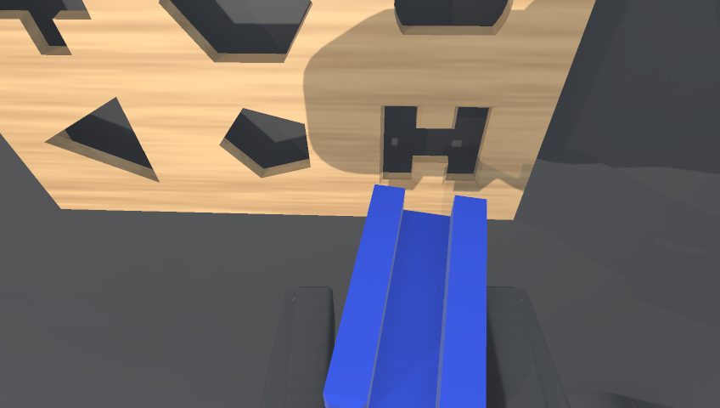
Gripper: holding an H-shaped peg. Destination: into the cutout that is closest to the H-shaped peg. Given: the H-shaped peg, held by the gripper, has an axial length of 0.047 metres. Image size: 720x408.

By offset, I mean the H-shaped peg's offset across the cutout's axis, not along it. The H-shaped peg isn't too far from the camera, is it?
Yes, it is.
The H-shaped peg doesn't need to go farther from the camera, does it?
No, it doesn't.
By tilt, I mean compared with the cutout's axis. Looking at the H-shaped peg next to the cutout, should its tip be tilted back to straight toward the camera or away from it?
Its tip should be tilted back toward the camera.
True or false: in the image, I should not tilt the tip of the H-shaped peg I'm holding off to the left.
False
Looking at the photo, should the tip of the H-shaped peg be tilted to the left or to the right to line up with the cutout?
To the left.
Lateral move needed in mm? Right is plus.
3 mm
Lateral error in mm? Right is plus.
-3 mm
